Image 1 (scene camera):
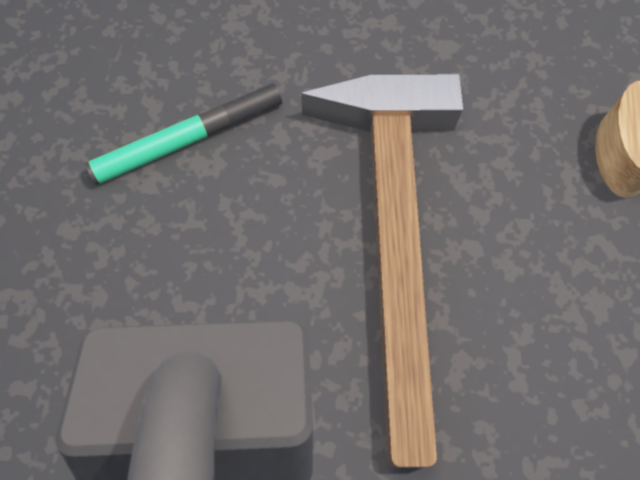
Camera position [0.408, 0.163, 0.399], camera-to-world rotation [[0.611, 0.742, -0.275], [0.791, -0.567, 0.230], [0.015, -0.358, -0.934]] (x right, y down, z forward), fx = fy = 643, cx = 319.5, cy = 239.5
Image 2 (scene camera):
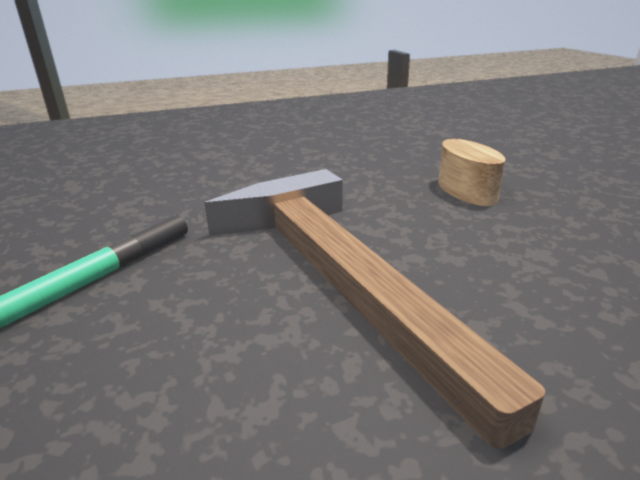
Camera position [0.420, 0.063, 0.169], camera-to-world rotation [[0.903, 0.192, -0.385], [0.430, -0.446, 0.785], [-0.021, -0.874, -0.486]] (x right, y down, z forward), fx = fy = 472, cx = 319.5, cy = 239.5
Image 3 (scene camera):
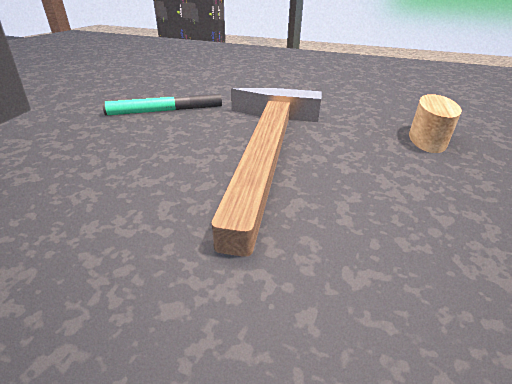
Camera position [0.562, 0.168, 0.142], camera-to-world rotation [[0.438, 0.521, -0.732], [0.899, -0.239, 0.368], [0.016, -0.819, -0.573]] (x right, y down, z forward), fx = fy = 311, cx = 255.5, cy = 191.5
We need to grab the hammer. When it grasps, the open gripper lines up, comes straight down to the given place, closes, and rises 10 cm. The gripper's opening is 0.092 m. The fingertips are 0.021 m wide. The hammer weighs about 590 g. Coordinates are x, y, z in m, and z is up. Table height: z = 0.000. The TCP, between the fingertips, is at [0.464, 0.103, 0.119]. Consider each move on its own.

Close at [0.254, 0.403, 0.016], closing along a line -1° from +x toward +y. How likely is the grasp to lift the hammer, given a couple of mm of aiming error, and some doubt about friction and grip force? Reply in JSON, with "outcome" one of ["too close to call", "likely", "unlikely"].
{"outcome": "unlikely"}

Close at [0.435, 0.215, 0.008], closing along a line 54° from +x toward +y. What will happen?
It swings in the fingers, since they grip too far from its center of mass.
